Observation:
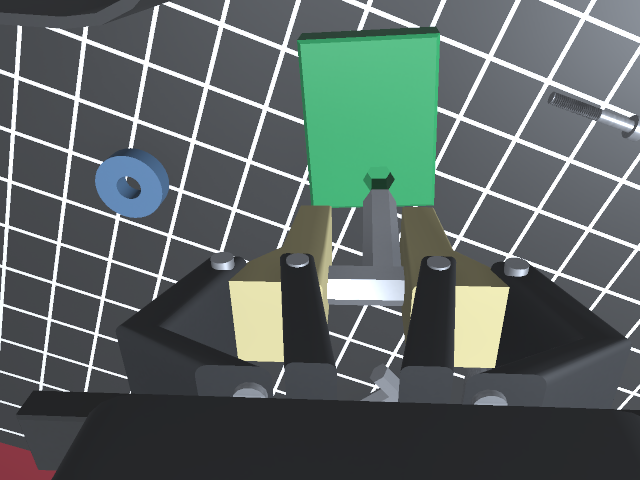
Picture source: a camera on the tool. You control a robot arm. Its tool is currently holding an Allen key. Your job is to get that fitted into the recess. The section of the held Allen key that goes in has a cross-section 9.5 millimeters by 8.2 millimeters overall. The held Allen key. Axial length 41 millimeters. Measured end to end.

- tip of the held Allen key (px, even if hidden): (379,200)
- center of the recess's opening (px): (378,179)
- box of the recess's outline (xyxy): [363, 166, 393, 192]
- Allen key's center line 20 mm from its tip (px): (381,243)
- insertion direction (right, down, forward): [0.07, -0.49, 0.87]
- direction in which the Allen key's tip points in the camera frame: [0.05, -0.61, 0.79]
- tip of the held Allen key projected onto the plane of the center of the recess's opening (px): (379,173)
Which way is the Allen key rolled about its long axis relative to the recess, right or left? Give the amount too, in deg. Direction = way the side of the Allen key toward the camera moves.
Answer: 3° right
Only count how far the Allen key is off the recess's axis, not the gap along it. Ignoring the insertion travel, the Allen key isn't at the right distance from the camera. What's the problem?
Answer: It's too close to the camera.
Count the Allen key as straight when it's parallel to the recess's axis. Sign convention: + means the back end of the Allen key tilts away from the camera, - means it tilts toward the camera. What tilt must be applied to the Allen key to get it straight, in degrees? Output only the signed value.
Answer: -8
